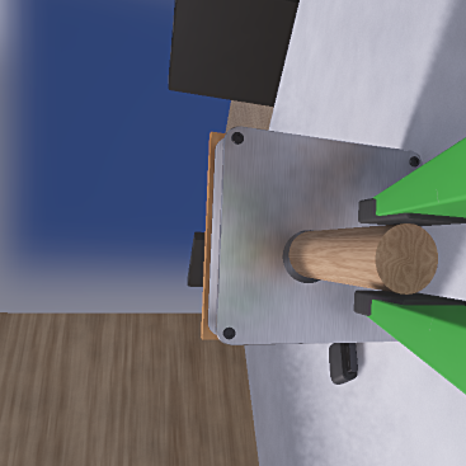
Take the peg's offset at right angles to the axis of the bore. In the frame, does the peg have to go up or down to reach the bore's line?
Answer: It has to go down in the frame.
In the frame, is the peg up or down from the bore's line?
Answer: It's up from the line in the frame.
